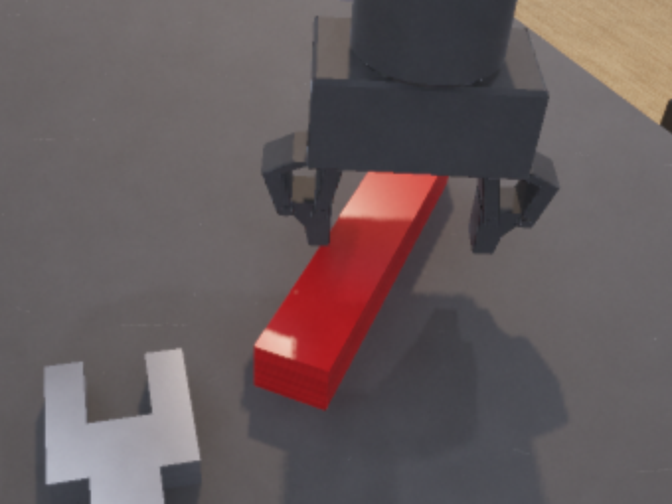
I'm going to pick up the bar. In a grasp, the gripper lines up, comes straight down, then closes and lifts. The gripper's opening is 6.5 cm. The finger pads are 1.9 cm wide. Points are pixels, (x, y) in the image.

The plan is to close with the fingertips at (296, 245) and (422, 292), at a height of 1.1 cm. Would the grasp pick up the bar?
Yes.
